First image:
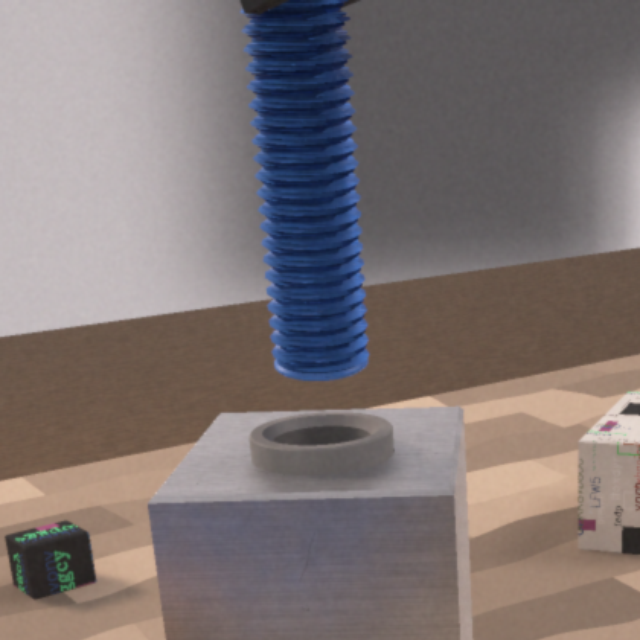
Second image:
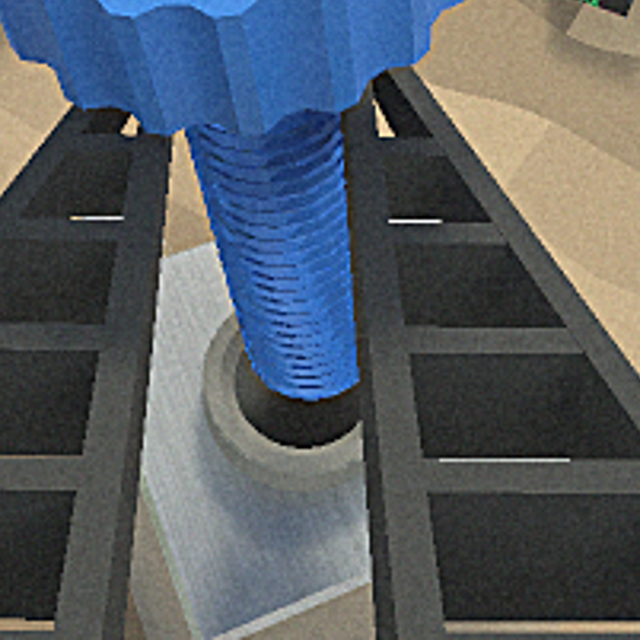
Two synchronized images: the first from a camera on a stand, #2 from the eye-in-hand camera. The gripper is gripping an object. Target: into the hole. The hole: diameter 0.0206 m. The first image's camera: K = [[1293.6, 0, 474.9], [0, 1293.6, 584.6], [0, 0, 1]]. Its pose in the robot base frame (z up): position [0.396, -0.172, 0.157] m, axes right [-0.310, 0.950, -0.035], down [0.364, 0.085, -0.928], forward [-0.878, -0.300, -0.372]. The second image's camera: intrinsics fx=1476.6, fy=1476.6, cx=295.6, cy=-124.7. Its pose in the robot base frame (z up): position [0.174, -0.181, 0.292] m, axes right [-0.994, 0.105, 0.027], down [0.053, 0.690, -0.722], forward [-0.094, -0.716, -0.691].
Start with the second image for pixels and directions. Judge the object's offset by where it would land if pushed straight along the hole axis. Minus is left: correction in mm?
-1.1 mm

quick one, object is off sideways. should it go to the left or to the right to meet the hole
to the left

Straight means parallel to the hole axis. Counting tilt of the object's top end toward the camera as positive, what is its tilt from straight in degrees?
5°

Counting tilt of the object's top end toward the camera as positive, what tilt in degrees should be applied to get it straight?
-5°

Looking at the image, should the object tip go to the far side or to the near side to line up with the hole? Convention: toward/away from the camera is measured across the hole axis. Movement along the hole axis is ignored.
Far side

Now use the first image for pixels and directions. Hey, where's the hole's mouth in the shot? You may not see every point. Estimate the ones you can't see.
x=321, y=429

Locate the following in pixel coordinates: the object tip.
x=321, y=365

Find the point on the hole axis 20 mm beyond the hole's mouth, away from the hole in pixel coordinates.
x=313, y=333

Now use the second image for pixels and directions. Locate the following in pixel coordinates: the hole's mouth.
x=303, y=375

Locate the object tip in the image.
x=313, y=334

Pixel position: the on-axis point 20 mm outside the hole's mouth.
x=307, y=305

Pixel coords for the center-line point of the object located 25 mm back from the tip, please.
x=297, y=250

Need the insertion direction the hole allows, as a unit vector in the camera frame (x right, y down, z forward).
[-0.03, 0.72, 0.69]

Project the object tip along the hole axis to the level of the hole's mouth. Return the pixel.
x=310, y=380

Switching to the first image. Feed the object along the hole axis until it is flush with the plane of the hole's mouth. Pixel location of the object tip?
x=326, y=428
